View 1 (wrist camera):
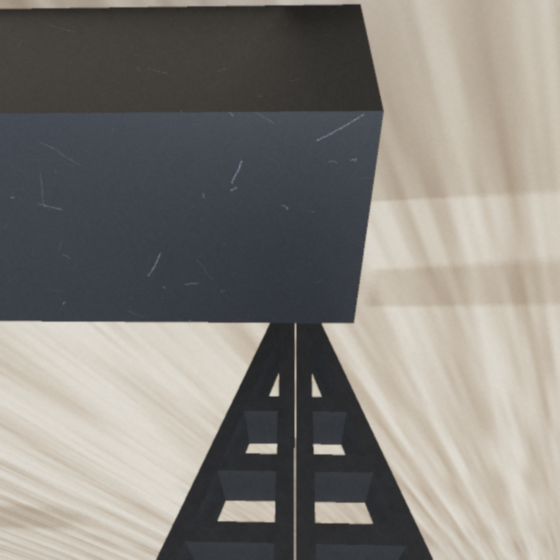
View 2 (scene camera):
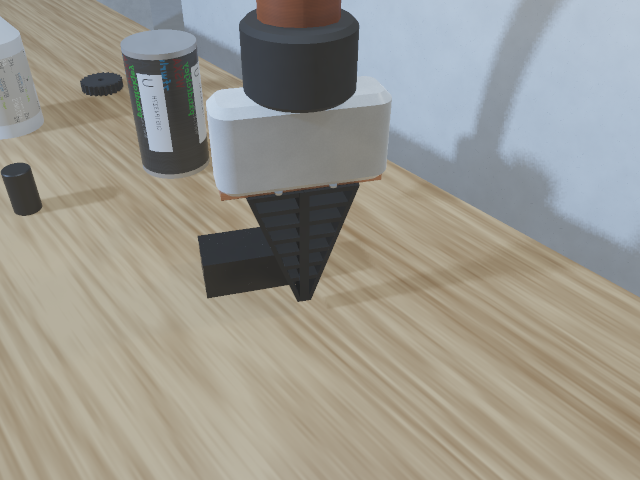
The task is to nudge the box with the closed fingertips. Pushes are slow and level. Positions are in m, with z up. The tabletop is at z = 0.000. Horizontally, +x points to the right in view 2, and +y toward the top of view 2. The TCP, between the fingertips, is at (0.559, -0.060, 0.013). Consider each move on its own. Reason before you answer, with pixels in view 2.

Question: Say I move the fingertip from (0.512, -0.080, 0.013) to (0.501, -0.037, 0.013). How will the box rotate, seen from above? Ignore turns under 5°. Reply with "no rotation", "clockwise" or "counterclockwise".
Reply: Center of mass: (252, 259)
Path: (233, 313) to (224, 273)
Looking along the push, its line passes 0.022 m left of the center of mass.
Pushing on the left turns it clockwise.
Answer: clockwise

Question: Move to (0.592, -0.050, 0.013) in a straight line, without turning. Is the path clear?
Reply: Path of the gripper's tip: (302, 294) to (346, 286)
Height above the table: 0.013 m to 0.013 m
Nothing is in the way.
Answer: Yes.

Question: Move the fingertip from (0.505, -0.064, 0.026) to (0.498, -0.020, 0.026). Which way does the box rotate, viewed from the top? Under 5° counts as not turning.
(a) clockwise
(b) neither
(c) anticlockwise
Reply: Center of mass: (252, 259)
Path: (223, 283) to (222, 245)
Looking along the push, its line passes 0.021 m left of the center of mass.
Pushing on the left turns it clockwise.
Answer: a

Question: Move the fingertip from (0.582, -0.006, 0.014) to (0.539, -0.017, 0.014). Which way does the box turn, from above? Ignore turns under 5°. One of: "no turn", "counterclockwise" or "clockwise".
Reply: Center of mass: (252, 259)
Path: (332, 247) to (277, 256)
The line of the push goes through the center of mass.
That leaves almost no lever to turn it.
Answer: no turn

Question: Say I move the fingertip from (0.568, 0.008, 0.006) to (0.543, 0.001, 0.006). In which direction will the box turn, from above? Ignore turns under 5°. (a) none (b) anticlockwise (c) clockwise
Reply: Center of mass: (252, 259)
Path: (314, 244) to (284, 249)
Looking along the push, its line passes 0.017 m right of the center of mass.
Pushing on the right turns it counterclockwise.
Answer: b

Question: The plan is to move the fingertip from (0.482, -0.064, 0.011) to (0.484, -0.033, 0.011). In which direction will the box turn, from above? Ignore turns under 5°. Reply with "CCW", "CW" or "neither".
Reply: Center of mass: (252, 259)
Path: (194, 299) to (203, 271)
Looking along the push, its line passes 0.035 m left of the center of mass.
Pushing on the left turns it clockwise.
Answer: CW
